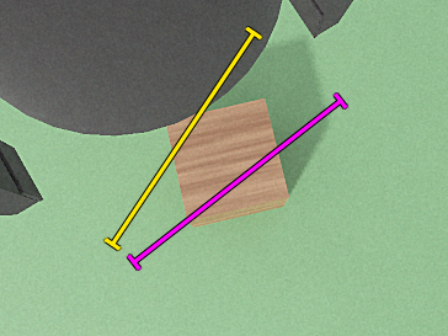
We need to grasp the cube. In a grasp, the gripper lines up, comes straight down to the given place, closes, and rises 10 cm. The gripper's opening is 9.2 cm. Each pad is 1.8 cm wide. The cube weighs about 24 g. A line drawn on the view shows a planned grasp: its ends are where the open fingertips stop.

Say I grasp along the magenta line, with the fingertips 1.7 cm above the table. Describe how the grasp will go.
It's held firmly, and lifts cleanly.
